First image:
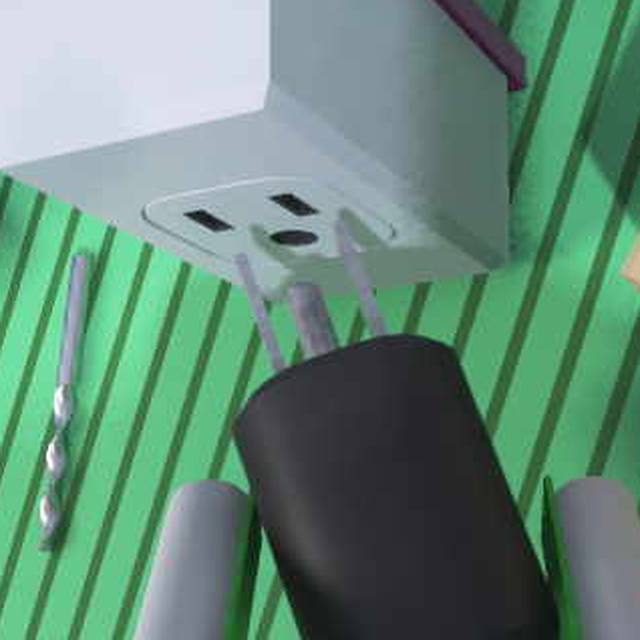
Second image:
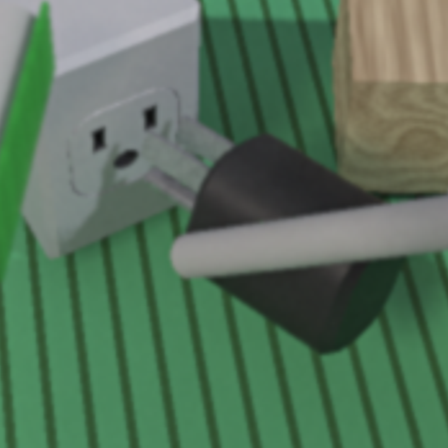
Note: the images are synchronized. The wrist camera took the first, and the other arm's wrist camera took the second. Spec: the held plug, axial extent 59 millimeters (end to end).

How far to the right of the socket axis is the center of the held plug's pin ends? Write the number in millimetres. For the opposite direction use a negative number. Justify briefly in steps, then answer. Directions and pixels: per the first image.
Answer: Tip at (295, 268), socket at (271, 225)
Gap along the axis ≈ 6.7 mm
Pushed straight in, it lands at (295, 217)
Its miss has a component of 24.2 px to the right
Scale that way ≈ 7.77 px/mm
Offset = 24.2 / 7.77 = 3.1 mm
Answer: +3.1

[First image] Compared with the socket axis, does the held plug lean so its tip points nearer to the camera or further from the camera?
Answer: further

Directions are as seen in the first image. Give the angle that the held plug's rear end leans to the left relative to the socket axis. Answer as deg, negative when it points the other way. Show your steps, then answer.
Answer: Tip at (295, 268)
30 mm back along its center line: (372, 477)
If it were straight, that would be at (295, 502)
The difference has a component of 74.9 px to the right
At about 8.13 px/mm, that's 74.9 / 8.13 = 9.2 mm
Its rear end leans asin(9.2 / 30) = 18° that way, so its tip points to the left
Answer: -18

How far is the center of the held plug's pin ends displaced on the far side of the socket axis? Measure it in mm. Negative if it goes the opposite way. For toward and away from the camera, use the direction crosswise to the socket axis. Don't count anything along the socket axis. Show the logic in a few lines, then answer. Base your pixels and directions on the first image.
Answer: The first image: tip at (295, 268), socket at (271, 225)
The second image: tip at (156, 153), socket at (125, 143)
Let g be the gap along the axis, d the offset away from the first image's camera, and s the offset to the right in the first image
s ≈ 3.1 mm
In the first image it looks 5.3 mm out along the axis: 0.95 g + 0.32 d = 5.3
In the second image it looks 4.5 mm across the axis (right is positive): -0.75 d + 0.66 s = 4.5
Solving: g = 6.7 mm, d = -3.3 mm
Answer: -3.3

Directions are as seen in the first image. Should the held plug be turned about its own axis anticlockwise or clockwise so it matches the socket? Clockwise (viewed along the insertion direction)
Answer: anticlockwise

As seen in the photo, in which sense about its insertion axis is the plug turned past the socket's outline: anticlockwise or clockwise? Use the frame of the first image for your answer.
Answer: clockwise
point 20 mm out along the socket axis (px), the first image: (271, 376)
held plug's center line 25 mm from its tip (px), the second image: (245, 209)
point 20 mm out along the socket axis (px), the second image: (167, 207)
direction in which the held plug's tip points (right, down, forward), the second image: [-0.79, -0.46, 0.40]
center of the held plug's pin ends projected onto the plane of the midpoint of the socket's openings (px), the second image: (142, 132)
